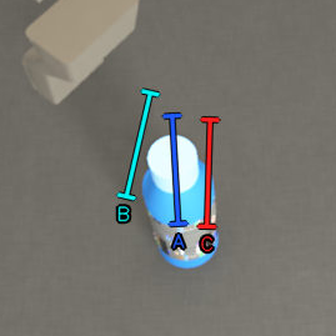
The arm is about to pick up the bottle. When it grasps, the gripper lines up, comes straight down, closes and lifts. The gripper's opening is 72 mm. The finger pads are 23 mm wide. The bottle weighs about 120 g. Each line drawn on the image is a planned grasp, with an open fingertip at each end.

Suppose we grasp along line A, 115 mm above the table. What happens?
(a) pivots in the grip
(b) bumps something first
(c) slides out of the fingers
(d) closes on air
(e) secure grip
e
